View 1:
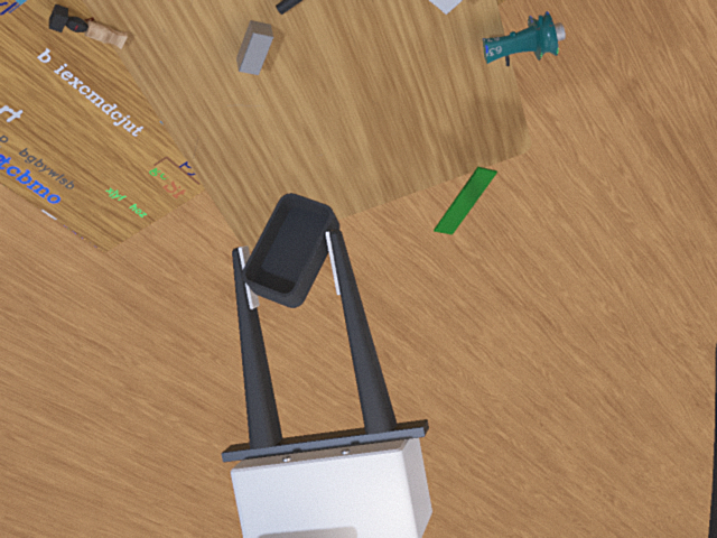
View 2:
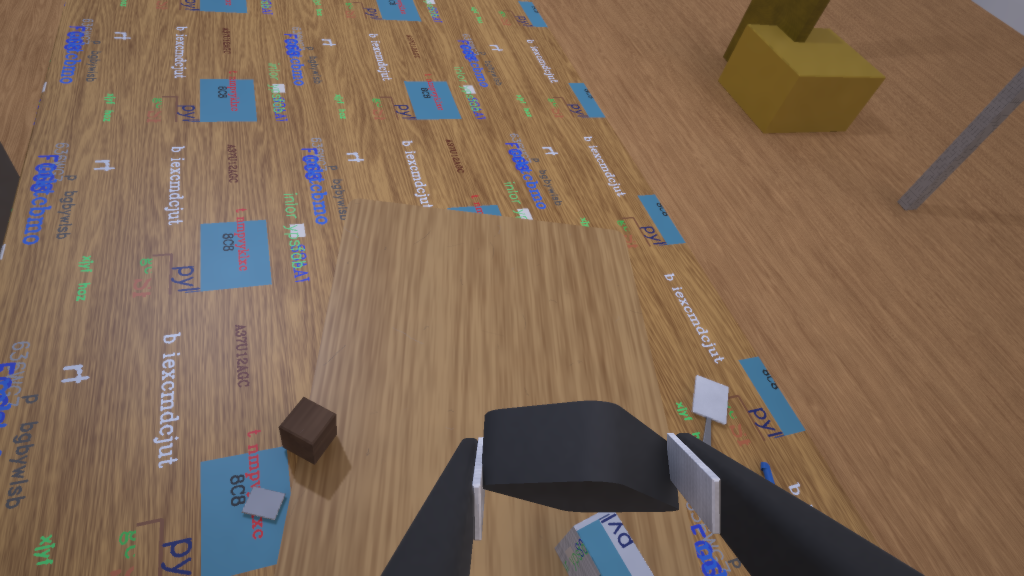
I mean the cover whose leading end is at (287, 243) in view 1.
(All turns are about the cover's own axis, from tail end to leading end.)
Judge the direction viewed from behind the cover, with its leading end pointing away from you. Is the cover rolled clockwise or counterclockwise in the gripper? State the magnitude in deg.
counterclockwise, 29 degrees
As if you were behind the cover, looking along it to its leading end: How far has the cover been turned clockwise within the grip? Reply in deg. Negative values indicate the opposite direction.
-29
